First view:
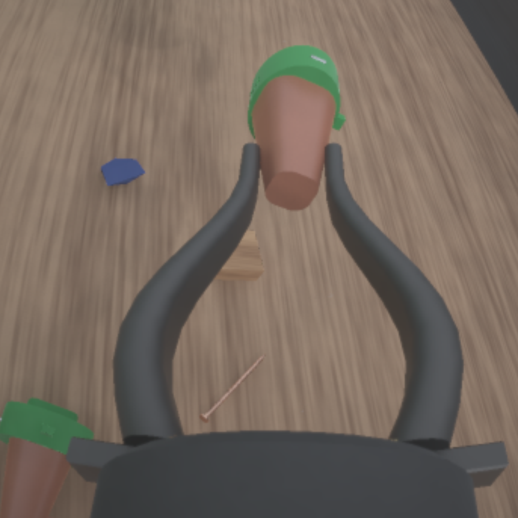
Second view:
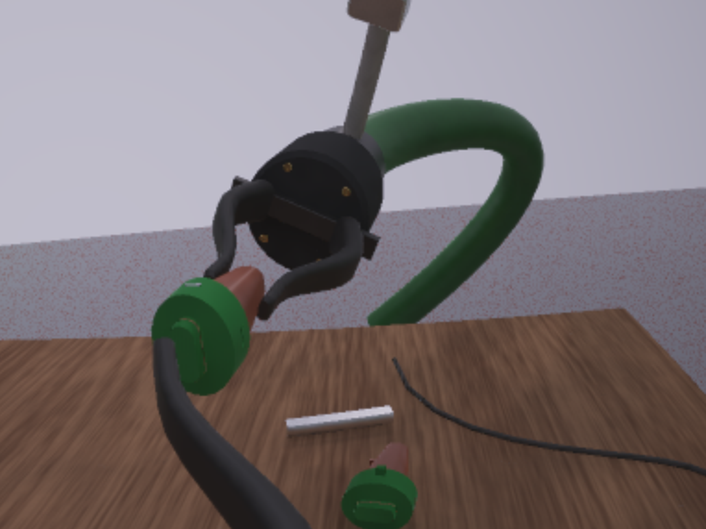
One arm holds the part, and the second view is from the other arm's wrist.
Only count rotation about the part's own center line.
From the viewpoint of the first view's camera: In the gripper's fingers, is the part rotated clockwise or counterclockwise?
clockwise

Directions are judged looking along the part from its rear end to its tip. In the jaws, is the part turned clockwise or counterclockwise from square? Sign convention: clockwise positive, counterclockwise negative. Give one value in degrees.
27
